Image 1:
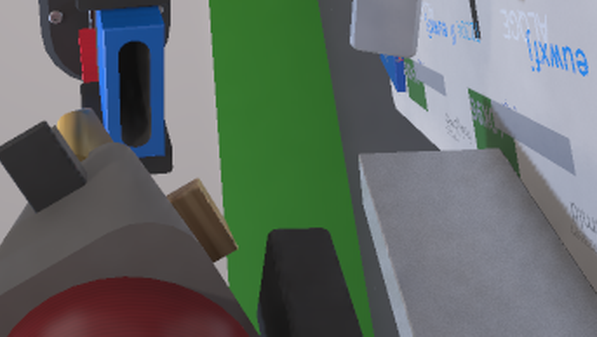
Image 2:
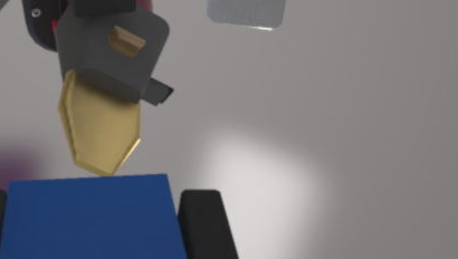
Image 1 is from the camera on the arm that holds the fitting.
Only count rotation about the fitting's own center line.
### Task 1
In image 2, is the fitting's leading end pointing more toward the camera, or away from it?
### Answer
Toward

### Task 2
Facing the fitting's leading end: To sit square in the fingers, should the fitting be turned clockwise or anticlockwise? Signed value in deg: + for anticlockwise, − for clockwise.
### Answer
+28

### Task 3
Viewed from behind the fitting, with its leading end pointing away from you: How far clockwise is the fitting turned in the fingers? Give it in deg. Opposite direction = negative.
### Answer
-28

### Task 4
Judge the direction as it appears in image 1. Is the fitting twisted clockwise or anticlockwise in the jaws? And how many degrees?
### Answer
28 degrees anticlockwise

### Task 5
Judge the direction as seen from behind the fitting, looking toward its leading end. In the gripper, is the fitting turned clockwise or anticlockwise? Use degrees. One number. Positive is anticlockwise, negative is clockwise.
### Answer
+28
